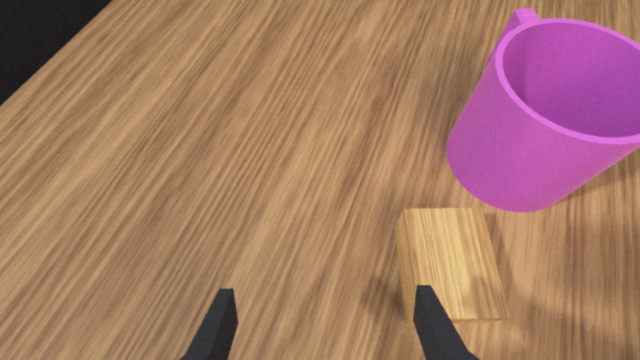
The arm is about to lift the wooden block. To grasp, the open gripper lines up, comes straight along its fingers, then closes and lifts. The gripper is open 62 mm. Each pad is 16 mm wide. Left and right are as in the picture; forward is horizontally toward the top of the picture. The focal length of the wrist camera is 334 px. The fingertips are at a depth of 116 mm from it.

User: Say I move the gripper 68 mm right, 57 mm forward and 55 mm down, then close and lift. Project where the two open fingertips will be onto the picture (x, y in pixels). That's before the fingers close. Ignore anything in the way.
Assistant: (390, 213) and (499, 211)

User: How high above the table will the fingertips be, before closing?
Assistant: 26 mm

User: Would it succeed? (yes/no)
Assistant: yes

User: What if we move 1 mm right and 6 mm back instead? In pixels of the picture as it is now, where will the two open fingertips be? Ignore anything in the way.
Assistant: (237, 324) and (420, 321)

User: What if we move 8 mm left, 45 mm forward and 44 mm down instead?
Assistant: (250, 227) and (368, 225)

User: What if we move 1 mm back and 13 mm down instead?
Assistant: (243, 314) and (407, 312)

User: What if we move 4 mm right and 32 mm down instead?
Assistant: (262, 316) and (405, 313)

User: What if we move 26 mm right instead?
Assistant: (311, 306) and (490, 303)

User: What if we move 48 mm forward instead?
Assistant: (249, 184) and (399, 181)

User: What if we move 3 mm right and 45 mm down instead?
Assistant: (265, 319) and (398, 317)
